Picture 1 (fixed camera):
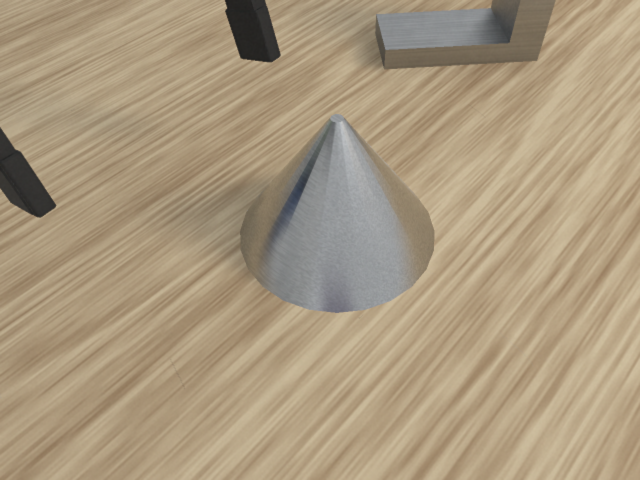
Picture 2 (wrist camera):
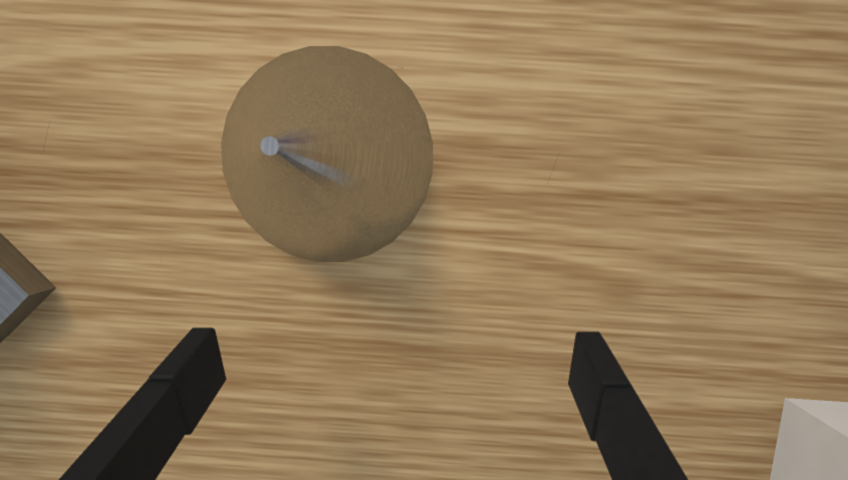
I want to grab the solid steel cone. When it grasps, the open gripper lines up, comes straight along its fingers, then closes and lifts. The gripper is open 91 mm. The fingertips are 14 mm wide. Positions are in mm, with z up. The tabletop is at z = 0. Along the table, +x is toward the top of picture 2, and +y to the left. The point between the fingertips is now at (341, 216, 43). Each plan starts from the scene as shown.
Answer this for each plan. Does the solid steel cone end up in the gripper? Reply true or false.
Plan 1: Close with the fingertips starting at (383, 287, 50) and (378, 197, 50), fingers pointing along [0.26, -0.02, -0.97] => false
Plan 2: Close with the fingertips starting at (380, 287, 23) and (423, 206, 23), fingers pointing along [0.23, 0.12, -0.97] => false
